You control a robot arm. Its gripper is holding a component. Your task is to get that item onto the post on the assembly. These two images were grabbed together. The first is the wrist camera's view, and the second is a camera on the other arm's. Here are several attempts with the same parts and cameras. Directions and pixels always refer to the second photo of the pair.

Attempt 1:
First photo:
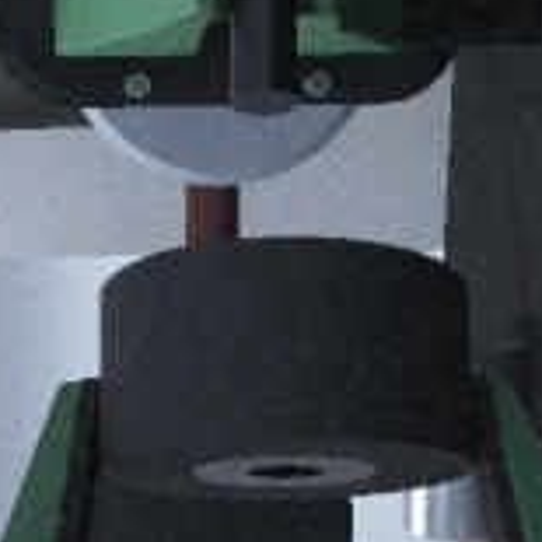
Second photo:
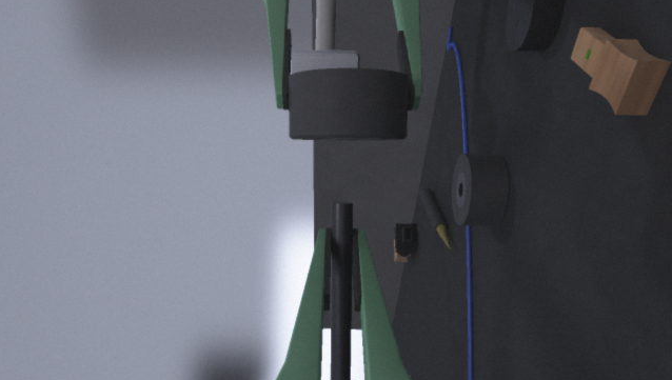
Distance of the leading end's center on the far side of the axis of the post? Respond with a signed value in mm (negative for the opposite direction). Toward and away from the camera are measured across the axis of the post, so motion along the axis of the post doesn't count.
0.2
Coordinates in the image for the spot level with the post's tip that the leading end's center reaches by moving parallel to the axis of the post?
(347, 202)
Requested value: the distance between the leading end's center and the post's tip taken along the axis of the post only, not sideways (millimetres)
21.5

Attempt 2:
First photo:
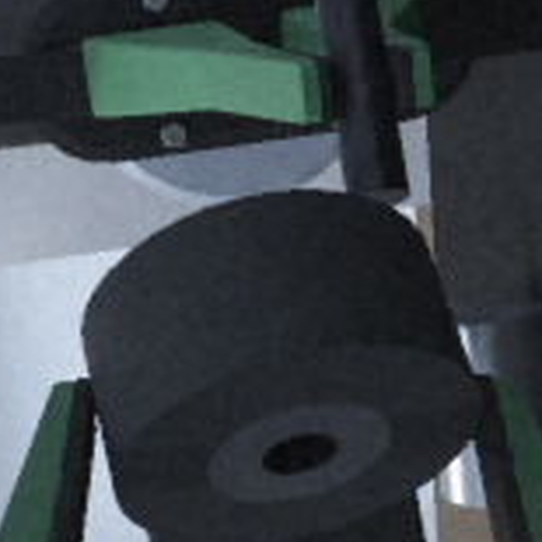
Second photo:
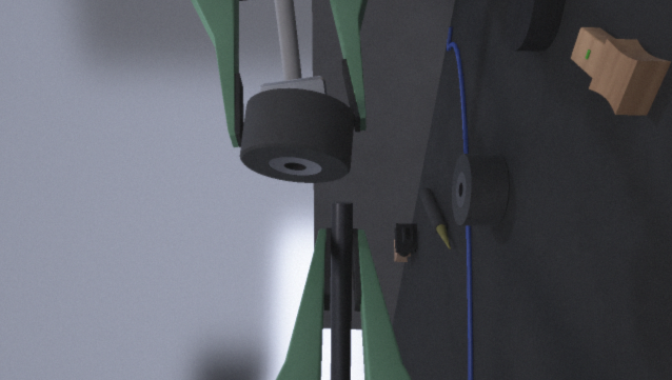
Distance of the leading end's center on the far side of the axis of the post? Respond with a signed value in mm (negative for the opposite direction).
8.5
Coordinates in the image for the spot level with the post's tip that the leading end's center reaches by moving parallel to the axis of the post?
(295, 200)
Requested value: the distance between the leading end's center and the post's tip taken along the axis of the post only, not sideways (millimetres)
11.9
